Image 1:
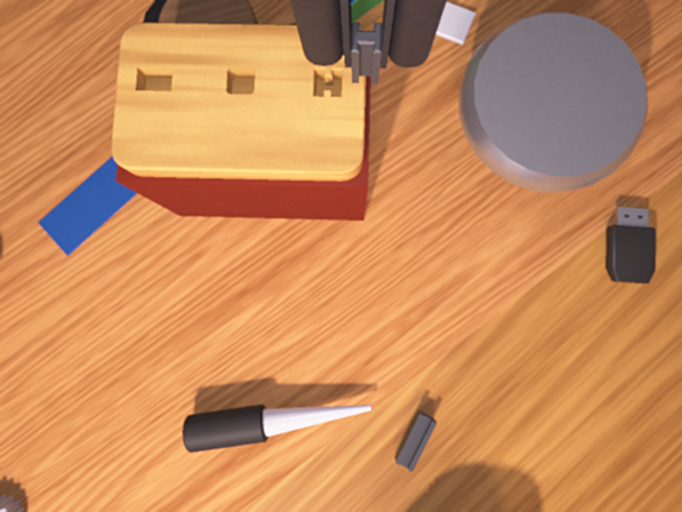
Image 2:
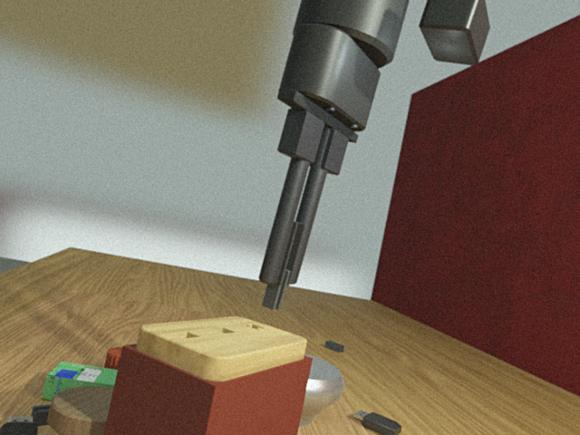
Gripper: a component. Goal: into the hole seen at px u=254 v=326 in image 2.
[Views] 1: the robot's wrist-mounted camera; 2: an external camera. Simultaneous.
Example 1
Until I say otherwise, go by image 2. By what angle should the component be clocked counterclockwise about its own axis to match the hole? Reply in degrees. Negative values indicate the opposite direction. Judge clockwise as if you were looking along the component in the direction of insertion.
0
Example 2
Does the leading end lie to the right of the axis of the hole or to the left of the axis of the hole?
right
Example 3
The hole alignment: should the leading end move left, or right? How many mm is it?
7.2 mm left
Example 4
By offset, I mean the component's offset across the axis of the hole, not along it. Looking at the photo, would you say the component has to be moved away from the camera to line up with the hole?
No
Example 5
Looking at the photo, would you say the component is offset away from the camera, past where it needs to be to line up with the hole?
Yes
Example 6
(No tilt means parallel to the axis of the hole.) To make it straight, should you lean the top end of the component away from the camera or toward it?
away
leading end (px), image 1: (365, 71)
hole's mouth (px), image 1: (328, 82)
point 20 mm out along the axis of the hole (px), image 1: (324, 53)
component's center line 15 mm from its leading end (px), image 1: (366, 51)
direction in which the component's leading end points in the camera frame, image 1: [0.03, 0.04, 1.00]
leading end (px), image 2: (270, 307)
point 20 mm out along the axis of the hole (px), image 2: (261, 292)
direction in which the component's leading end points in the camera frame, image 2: [-0.26, 0.96, 0.02]
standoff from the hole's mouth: 10.7 mm
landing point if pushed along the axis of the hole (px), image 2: (267, 325)
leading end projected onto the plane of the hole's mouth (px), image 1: (364, 85)
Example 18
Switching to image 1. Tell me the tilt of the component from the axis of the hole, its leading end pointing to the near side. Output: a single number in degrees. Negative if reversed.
-5
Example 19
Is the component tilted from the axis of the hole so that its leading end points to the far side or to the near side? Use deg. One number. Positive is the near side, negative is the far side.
-5
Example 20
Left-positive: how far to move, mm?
12.4 mm
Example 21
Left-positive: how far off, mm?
-12.4 mm
